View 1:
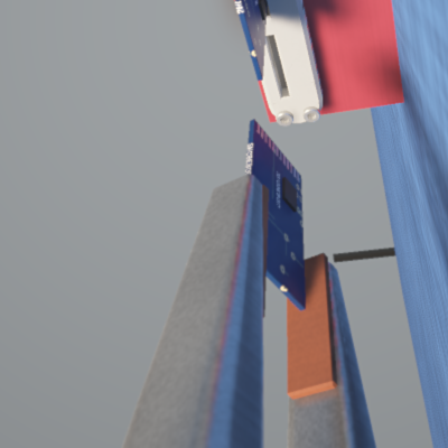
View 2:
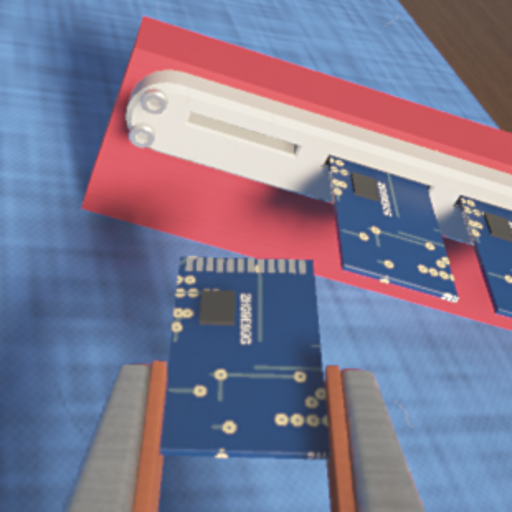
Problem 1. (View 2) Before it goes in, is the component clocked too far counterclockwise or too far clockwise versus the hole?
counterclockwise
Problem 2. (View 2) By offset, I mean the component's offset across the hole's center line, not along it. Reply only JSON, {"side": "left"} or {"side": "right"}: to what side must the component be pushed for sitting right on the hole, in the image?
{"side": "left"}
